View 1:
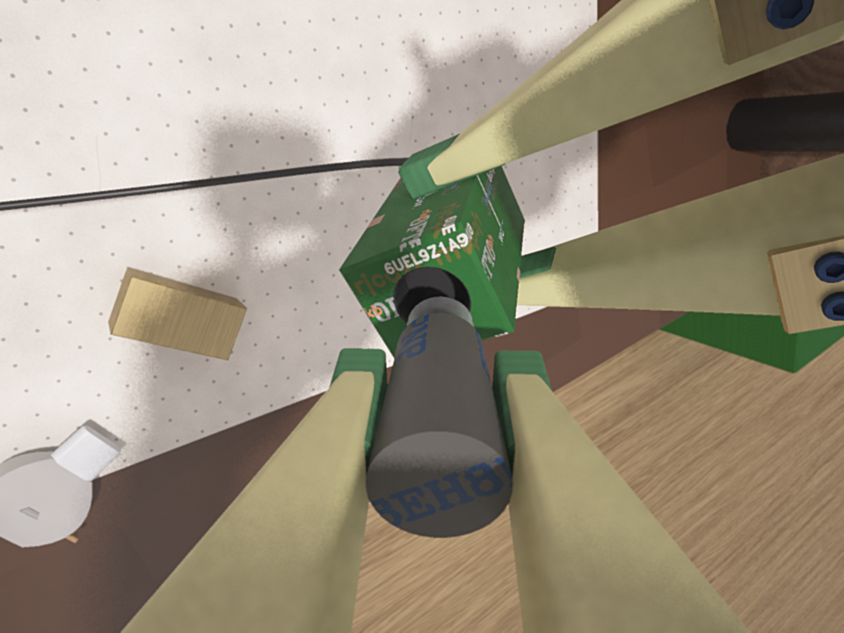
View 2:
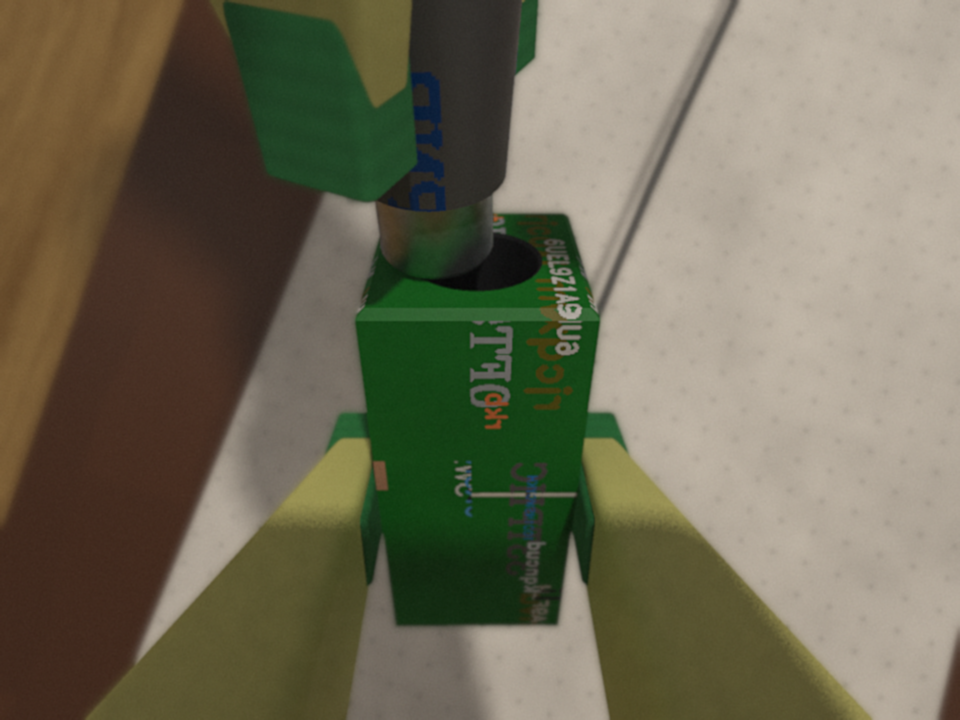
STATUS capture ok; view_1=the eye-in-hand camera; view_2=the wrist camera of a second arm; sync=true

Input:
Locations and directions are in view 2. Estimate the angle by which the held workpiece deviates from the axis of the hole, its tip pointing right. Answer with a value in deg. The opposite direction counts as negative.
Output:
1
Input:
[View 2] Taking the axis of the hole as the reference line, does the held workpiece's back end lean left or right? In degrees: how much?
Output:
1° left
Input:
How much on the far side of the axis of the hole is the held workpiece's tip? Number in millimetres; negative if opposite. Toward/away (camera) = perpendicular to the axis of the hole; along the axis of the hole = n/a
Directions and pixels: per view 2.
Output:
0
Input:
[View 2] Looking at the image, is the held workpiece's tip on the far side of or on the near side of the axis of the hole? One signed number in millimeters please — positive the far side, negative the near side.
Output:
0
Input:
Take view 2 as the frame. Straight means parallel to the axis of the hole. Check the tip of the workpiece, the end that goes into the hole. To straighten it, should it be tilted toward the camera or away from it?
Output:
Toward the camera
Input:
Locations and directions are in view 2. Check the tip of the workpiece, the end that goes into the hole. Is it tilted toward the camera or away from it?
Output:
Away from it
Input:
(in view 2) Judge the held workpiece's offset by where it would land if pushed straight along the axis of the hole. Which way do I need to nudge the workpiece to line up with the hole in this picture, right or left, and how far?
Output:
Right, 4 mm
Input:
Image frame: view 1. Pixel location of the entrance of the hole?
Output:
(431, 301)
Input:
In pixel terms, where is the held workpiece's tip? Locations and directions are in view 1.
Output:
(440, 324)
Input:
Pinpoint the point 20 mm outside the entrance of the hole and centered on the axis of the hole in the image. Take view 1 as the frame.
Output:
(408, 368)
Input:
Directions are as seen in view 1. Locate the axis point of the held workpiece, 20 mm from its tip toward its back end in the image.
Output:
(439, 389)
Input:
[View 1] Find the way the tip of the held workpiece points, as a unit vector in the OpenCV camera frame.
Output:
[0.03, -0.49, 0.87]
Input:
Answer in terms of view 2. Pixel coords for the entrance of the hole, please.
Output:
(476, 258)
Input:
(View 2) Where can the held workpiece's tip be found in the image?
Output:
(437, 245)
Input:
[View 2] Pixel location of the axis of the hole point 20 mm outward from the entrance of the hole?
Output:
(476, 61)
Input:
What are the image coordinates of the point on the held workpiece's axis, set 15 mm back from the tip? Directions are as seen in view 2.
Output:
(428, 110)
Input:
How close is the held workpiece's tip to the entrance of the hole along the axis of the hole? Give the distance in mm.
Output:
2 mm
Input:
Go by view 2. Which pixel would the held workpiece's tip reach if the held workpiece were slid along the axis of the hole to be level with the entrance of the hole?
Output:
(437, 258)
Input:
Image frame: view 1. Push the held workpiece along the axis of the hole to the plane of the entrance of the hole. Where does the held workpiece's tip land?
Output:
(441, 320)
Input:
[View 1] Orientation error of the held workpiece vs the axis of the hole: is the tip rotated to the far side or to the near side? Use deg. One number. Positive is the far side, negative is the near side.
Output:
6
